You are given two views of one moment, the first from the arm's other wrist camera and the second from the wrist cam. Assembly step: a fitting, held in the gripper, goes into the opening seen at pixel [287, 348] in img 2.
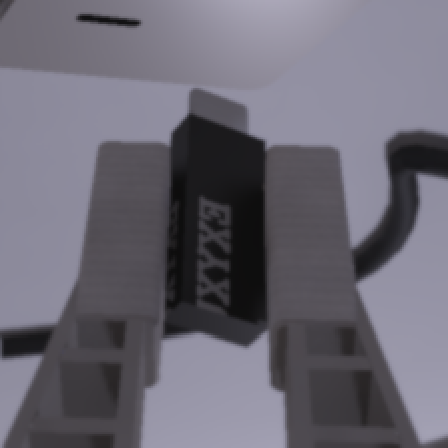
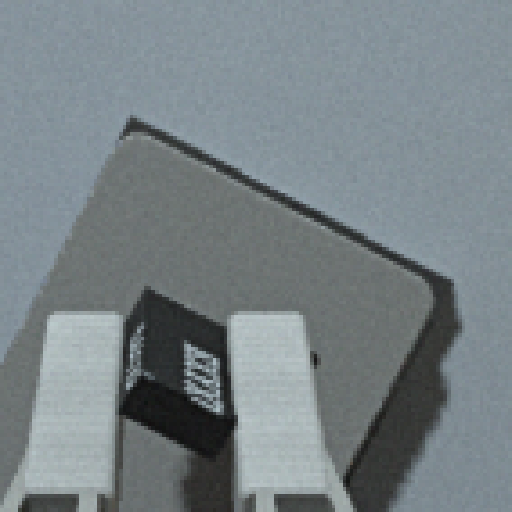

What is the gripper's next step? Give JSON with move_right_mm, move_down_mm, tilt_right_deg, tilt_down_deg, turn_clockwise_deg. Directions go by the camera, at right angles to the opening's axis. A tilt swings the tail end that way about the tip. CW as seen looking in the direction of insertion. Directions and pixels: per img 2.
{"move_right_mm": 14.0, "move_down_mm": 6.4, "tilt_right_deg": -9, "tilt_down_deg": -15, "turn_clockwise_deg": -2}
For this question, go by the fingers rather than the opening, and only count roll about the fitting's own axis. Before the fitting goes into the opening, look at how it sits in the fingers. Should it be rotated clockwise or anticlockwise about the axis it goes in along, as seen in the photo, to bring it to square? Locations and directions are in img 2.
It should be rotated anticlockwise.
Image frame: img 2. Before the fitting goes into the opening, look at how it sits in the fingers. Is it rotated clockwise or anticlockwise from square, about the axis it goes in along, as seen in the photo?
It's rotated clockwise from square.
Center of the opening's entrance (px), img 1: (109, 20)
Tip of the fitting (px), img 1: (218, 100)
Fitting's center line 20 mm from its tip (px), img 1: (216, 221)
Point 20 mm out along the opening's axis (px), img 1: (123, 153)
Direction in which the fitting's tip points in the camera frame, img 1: [0.04, -0.70, 0.71]
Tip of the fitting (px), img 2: (176, 307)
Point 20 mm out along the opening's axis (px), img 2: (276, 365)
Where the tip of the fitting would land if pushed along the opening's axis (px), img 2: (189, 301)
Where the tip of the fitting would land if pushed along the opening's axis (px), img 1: (207, 29)
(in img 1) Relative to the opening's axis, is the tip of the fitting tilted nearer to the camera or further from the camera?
Further
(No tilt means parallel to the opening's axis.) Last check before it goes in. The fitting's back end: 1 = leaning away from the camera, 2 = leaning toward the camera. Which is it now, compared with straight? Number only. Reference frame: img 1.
2
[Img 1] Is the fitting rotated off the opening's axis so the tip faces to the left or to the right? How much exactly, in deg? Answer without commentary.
Right, 8.4°
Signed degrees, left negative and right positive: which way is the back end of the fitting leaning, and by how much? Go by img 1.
-8.4°
